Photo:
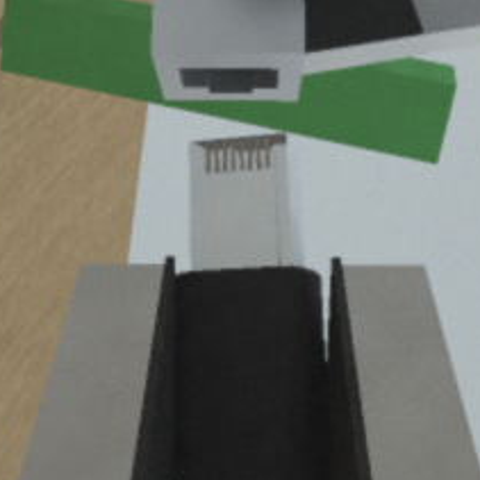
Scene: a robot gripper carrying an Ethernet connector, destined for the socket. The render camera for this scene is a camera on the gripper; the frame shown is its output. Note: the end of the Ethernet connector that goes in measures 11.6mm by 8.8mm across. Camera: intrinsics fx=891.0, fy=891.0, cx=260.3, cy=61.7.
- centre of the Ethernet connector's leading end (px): (244, 142)
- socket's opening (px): (229, 78)
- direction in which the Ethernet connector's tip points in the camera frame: [-0.04, -0.95, 0.30]

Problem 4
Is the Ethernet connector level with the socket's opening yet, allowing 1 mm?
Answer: no
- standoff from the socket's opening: 9.5 mm
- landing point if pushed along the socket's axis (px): (245, 66)

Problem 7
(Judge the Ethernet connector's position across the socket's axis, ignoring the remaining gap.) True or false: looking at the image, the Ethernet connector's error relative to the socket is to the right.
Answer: True

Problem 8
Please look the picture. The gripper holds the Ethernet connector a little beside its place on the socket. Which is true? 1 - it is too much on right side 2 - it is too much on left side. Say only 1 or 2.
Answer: 1

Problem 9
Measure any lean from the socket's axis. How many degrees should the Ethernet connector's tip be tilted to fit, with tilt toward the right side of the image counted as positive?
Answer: 2.3°

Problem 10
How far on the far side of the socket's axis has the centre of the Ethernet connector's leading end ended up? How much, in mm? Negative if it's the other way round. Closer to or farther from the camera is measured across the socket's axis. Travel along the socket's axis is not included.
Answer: -4.5

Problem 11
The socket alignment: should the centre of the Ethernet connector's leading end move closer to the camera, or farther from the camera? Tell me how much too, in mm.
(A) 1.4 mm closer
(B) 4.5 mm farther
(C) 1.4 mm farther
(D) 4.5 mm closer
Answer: B

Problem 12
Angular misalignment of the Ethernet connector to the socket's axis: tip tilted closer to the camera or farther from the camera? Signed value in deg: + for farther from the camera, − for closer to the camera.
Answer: -3.4

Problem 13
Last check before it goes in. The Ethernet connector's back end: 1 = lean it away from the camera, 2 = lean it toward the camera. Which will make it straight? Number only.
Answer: 2

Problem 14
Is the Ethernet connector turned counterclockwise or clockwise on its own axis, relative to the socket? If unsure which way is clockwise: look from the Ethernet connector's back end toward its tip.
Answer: counterclockwise

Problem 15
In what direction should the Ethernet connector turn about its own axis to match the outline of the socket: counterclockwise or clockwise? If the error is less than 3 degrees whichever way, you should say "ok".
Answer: clockwise
